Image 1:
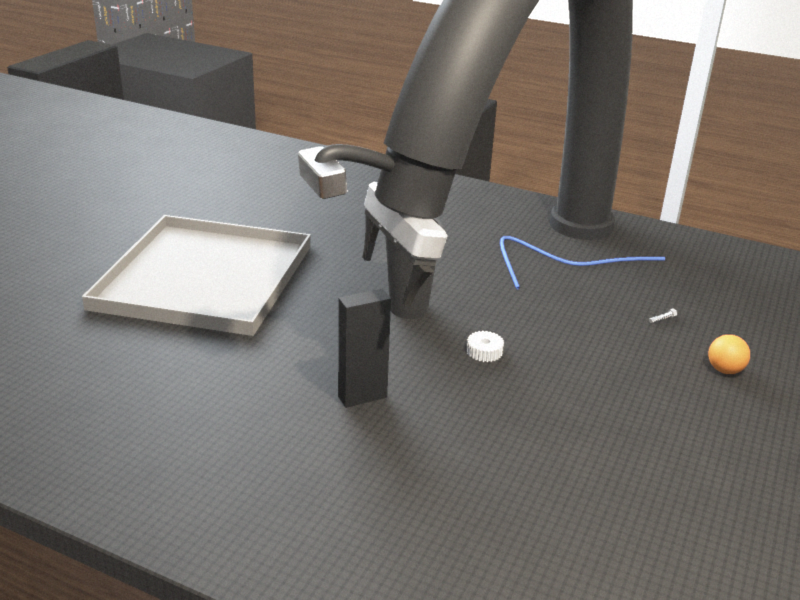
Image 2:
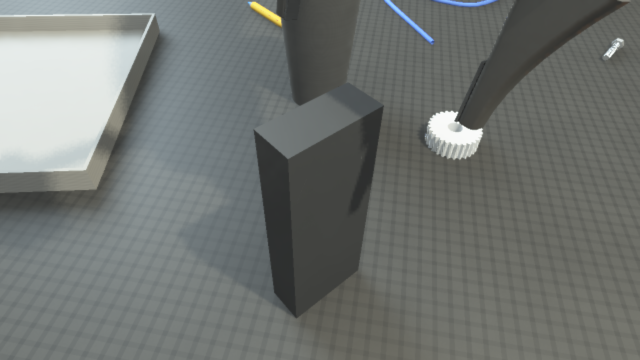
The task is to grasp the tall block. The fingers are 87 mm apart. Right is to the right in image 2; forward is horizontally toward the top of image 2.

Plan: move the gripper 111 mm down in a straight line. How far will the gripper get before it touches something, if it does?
About 60 mm
